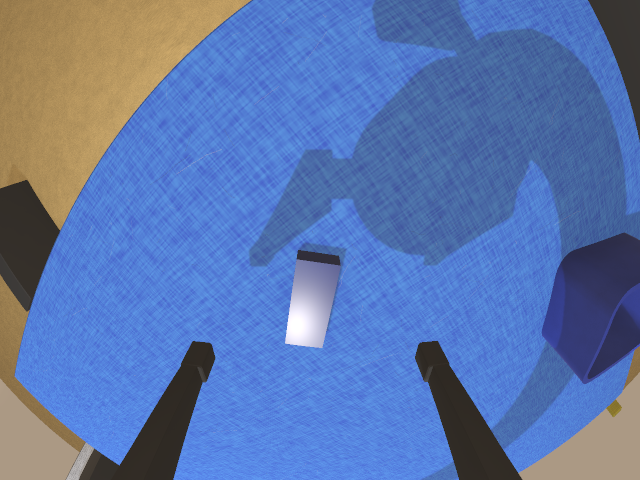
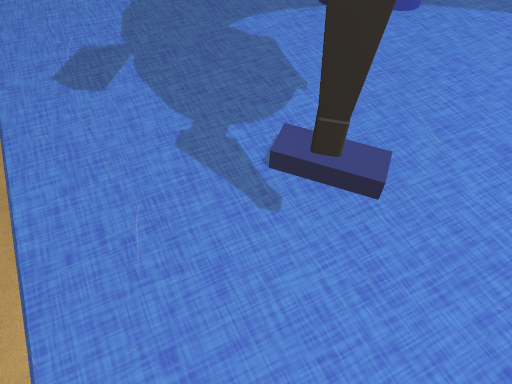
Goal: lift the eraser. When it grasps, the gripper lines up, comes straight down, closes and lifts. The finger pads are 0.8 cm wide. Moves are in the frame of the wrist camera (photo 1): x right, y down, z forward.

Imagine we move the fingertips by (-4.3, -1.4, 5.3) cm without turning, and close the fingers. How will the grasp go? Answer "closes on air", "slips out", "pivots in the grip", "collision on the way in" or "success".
collision on the way in

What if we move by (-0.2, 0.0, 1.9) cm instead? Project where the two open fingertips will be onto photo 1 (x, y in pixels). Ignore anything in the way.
(222, 337) and (400, 337)

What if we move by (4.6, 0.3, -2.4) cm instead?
(316, 389) and (526, 362)

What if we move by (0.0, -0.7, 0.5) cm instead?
(216, 333) and (413, 333)

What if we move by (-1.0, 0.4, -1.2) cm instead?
(183, 367) and (400, 372)

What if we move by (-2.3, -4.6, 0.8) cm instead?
(172, 246) and (366, 247)

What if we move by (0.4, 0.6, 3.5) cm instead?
(242, 338) and (401, 337)

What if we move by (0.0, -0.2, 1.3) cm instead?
(222, 337) and (408, 336)

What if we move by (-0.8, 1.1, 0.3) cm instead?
(203, 367) and (396, 370)
